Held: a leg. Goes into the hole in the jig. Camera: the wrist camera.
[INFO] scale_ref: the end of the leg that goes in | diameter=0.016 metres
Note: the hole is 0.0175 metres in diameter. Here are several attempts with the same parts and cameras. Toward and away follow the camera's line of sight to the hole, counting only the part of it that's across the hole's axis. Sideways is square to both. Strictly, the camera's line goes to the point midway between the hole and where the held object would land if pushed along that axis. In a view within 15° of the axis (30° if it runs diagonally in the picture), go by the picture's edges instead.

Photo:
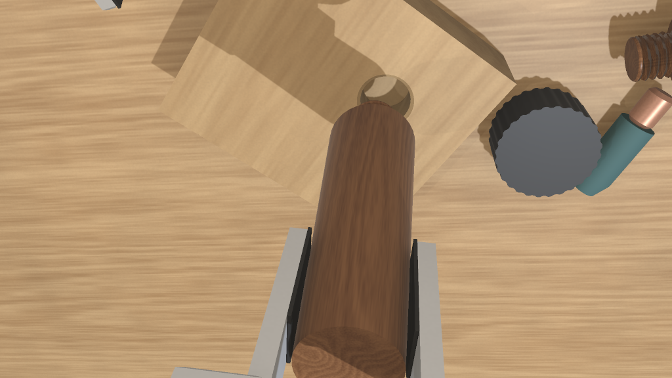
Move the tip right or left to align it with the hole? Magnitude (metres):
0.0032 m right
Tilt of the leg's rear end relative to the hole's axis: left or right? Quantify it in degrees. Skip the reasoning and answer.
1 deg left

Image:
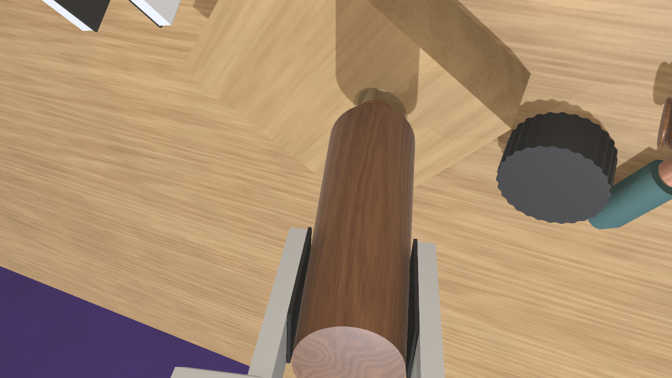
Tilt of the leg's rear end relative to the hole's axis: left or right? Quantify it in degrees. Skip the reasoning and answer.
10 deg right

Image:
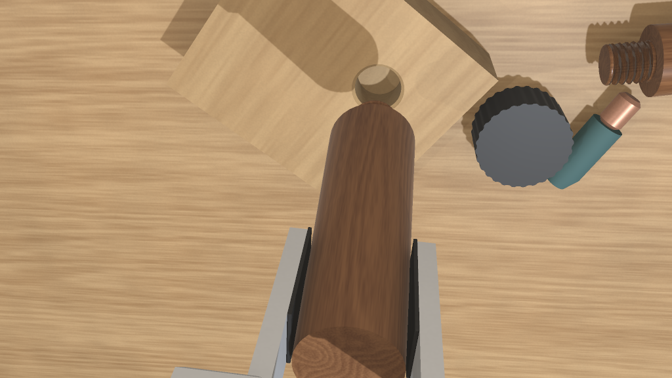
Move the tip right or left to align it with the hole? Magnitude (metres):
0.0000 m
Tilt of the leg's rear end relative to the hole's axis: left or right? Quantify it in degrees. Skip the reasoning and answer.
0 deg

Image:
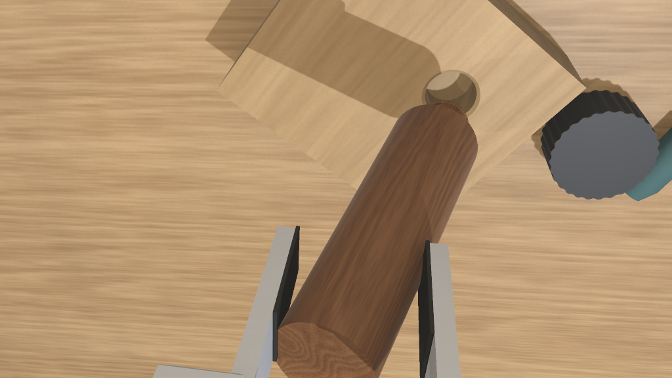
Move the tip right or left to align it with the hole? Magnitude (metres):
0.0029 m right
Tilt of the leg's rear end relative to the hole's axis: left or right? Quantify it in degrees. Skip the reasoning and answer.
15 deg left

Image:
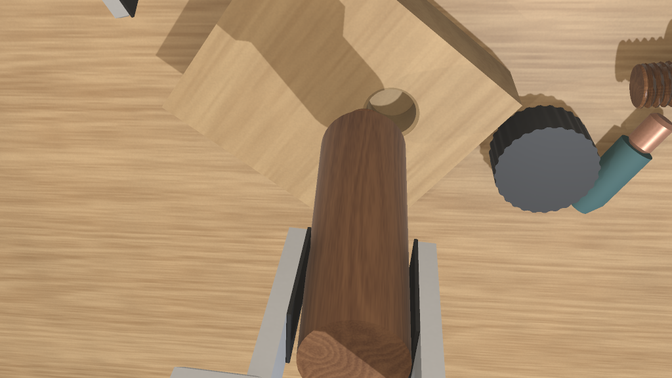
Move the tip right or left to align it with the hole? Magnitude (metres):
0.0086 m right
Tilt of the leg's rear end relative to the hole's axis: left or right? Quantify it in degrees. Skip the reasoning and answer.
2 deg right

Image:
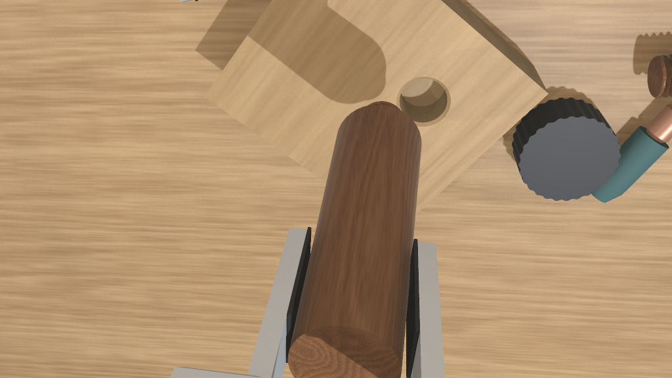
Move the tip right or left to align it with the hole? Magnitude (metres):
0.0143 m right
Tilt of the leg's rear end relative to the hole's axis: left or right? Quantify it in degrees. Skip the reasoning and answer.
2 deg left

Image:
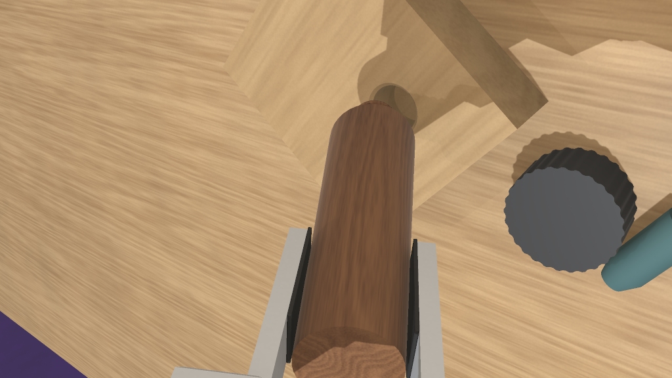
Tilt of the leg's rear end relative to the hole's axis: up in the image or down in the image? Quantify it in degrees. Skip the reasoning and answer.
21 deg down

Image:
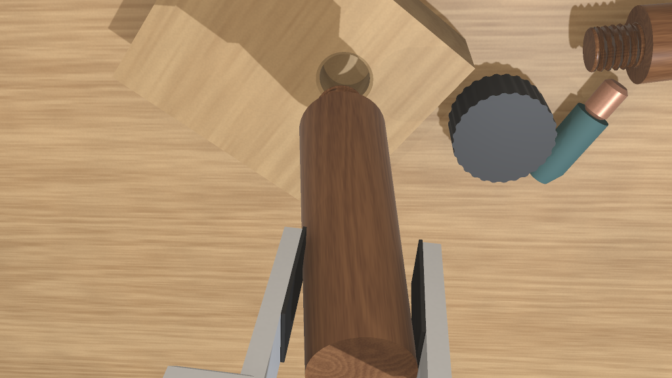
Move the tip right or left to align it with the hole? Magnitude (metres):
0.0000 m
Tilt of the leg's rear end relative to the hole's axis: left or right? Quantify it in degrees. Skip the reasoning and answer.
6 deg right
